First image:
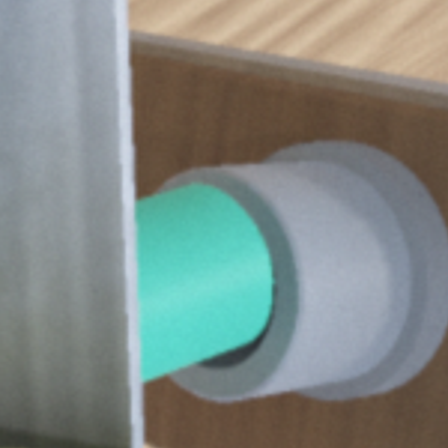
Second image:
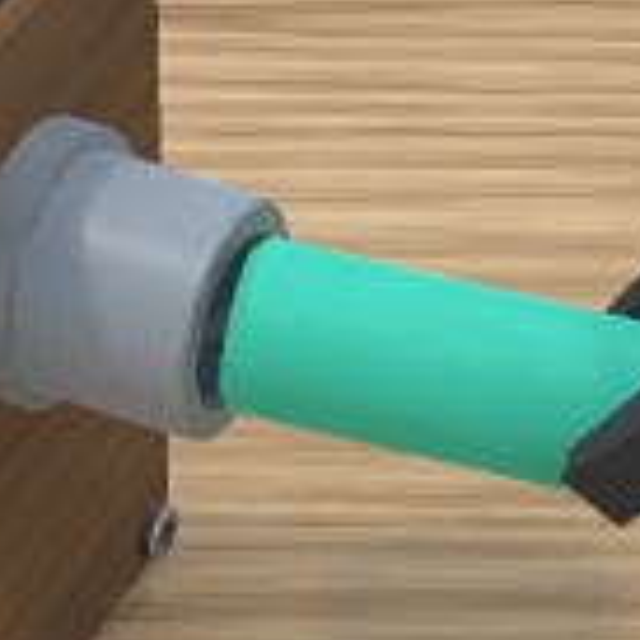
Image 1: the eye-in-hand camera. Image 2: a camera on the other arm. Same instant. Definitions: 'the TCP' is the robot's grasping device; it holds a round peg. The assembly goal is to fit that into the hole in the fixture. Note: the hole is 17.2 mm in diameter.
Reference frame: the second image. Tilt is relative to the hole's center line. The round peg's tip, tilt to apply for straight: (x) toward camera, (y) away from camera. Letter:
y
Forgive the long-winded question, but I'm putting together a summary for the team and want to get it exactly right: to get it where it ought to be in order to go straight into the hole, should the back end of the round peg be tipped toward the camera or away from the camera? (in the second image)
Toward
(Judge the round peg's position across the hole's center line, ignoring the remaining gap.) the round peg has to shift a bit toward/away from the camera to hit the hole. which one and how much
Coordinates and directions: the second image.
away, 4.3 mm
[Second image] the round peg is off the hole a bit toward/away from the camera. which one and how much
toward, 4.3 mm
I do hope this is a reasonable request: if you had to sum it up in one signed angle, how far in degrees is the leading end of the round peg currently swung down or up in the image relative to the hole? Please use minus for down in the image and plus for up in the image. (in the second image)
-4°
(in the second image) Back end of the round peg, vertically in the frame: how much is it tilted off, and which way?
4°, up
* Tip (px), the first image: (223, 261)
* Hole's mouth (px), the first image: (209, 284)
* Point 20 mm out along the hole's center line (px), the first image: (66, 301)
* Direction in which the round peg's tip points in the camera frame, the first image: [0.83, -0.19, 0.52]
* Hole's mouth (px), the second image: (237, 322)
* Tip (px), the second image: (239, 321)
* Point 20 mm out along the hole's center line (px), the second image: (433, 382)
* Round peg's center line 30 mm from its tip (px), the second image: (556, 395)
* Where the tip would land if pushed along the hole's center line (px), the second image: (222, 316)
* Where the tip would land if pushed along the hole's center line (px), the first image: (234, 260)
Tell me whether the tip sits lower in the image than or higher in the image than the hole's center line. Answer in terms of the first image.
Higher
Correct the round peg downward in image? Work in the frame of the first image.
Yes
